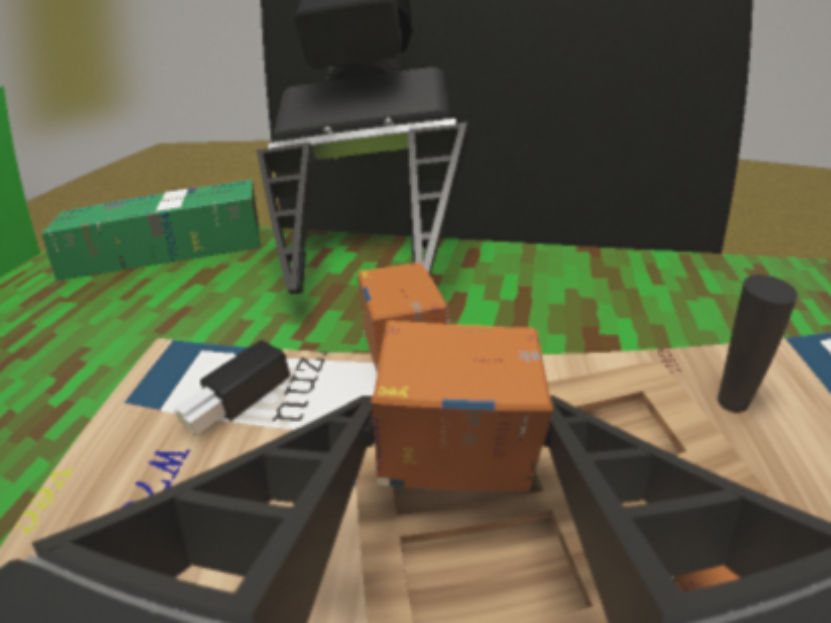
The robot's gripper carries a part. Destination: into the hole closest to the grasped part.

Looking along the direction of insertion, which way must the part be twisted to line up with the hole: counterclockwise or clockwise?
counterclockwise
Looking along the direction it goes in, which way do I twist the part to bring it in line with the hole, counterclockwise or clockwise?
Twist it 11° counterclockwise.
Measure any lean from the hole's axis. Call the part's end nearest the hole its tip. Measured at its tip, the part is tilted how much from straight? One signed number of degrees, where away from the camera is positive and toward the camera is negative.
+4°
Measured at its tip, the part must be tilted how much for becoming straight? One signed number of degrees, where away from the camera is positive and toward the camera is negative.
-4°
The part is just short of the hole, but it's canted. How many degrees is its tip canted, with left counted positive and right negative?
+4°
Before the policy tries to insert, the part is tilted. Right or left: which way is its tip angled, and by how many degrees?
Left, 4 degrees
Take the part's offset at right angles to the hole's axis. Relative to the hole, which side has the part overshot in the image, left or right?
Left
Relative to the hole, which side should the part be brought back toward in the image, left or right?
Right
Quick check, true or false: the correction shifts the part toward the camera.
False
